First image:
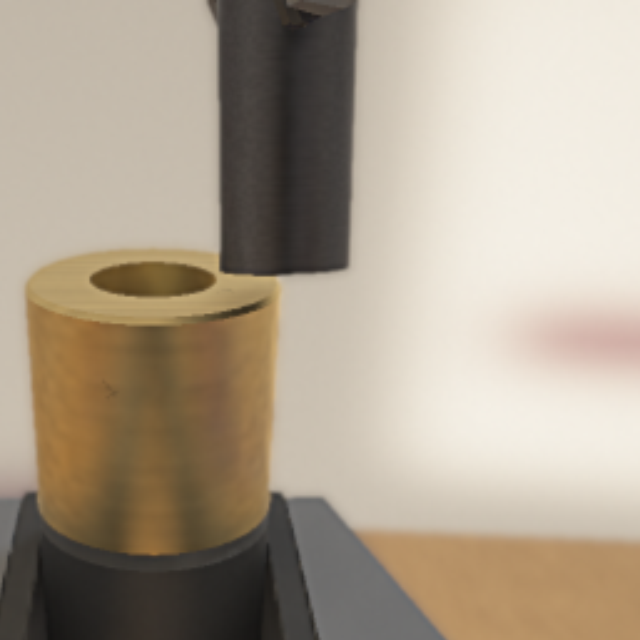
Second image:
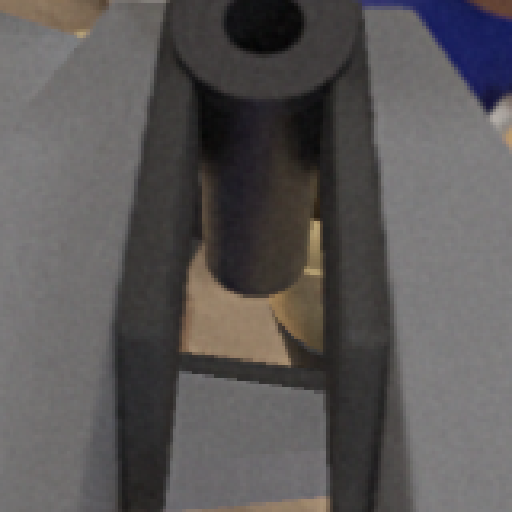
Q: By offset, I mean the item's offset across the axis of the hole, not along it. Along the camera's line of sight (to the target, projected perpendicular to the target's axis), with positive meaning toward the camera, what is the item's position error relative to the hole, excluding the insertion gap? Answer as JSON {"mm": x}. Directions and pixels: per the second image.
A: {"mm": 5.9}
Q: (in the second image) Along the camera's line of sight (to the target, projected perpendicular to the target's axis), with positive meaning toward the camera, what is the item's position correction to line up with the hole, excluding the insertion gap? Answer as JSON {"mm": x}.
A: {"mm": -5.9}
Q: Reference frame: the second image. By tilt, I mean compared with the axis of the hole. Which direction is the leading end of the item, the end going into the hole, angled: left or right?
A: left
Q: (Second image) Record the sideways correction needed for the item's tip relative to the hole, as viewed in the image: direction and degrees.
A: Right, 10°
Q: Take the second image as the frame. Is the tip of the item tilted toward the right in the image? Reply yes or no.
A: no
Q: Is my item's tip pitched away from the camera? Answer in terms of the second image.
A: Yes.
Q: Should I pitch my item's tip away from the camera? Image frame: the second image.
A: No.
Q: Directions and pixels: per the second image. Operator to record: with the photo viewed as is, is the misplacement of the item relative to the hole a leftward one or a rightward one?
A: Leftward
